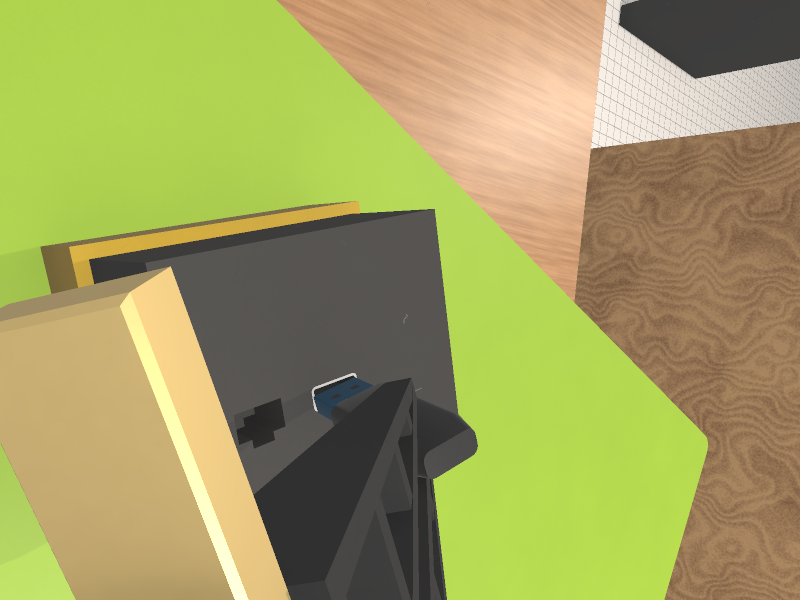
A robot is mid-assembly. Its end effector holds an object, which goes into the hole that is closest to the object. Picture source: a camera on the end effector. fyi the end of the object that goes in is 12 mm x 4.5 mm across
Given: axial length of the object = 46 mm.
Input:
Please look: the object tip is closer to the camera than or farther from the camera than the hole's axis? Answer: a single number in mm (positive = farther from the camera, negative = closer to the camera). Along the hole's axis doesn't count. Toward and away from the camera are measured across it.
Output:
-2.5
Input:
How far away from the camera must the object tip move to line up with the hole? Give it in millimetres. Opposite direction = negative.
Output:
2.5
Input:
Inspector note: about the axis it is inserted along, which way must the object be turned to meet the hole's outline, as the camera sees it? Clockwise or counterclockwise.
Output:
clockwise
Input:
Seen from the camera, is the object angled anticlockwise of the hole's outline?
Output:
Yes
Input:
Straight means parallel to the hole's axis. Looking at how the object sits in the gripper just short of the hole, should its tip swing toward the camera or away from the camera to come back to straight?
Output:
Its tip should swing 6° toward the camera.
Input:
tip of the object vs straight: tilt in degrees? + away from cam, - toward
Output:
+6°
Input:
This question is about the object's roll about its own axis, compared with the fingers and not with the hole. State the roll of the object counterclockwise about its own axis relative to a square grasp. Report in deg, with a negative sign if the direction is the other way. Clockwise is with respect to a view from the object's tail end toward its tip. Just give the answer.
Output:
-1
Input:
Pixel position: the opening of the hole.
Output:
[335, 391]
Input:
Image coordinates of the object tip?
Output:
[336, 394]
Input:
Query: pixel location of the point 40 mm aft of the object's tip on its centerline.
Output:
[433, 443]
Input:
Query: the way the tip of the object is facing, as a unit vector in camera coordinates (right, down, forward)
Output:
[-0.54, -0.11, 0.83]
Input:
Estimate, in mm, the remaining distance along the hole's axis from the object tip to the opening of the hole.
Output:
4.0 mm
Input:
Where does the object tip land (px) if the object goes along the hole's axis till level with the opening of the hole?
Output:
[327, 391]
